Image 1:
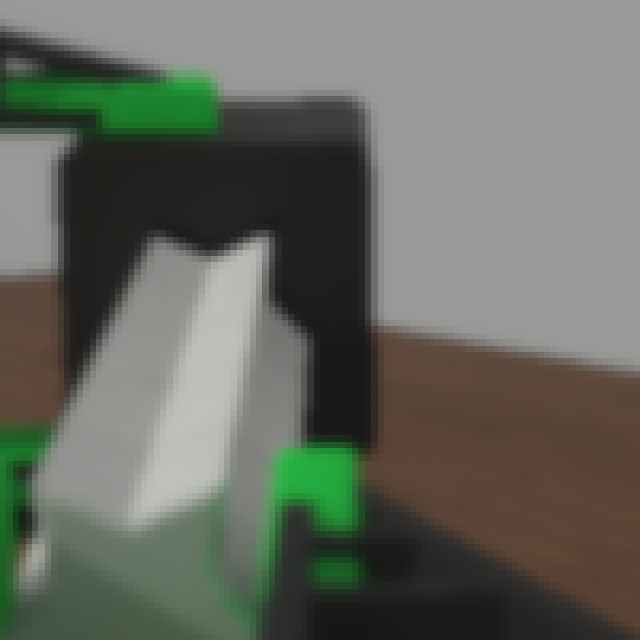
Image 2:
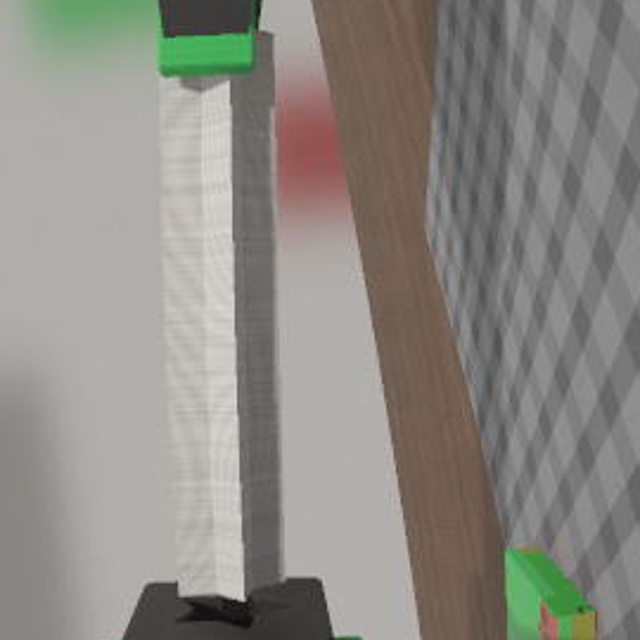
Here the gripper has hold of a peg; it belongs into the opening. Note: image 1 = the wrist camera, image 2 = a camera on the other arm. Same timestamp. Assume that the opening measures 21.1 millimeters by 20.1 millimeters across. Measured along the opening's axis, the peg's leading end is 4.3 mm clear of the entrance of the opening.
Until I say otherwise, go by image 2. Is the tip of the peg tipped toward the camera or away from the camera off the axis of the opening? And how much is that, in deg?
0.0°
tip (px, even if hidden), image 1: [214, 312]
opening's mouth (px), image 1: [216, 304]
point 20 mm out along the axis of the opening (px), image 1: [206, 341]
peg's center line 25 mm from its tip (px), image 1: [200, 360]
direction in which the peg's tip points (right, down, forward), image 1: [-0.02, -0.17, 0.99]
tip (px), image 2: [228, 586]
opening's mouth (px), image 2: [229, 607]
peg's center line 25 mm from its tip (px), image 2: [222, 453]
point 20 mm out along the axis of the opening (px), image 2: [224, 503]
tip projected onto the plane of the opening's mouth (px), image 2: [229, 607]
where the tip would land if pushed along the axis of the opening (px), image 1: [216, 304]
